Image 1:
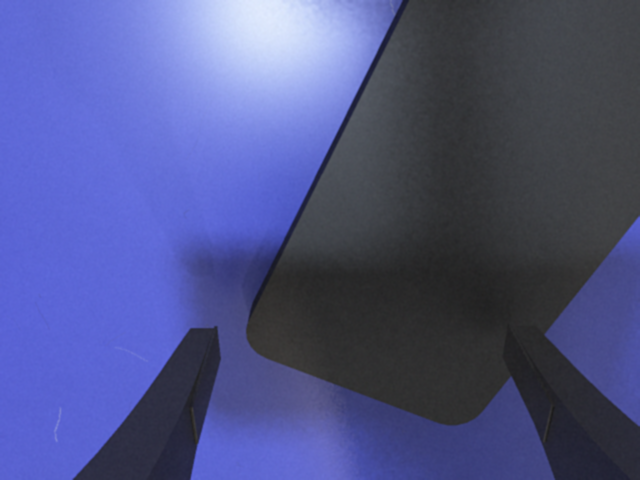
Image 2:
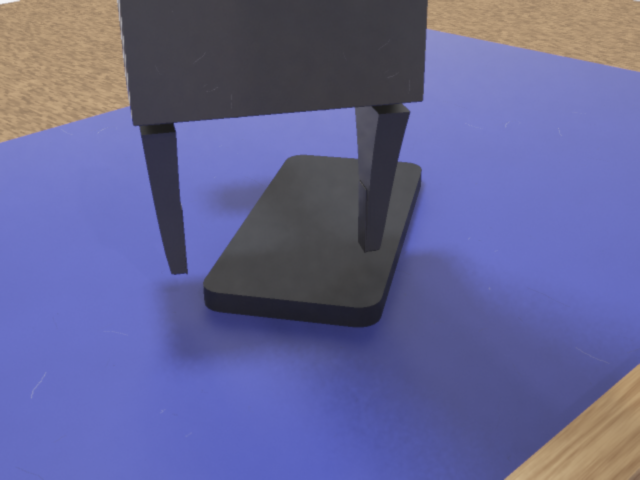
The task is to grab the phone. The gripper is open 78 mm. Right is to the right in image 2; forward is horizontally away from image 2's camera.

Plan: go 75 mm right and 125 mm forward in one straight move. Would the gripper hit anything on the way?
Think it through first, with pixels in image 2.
Path of the gripper's tip: [275, 257] to [418, 152]
Height above the table: 17 mm to 17 mm
Nothing is in the way.
Answer: No.
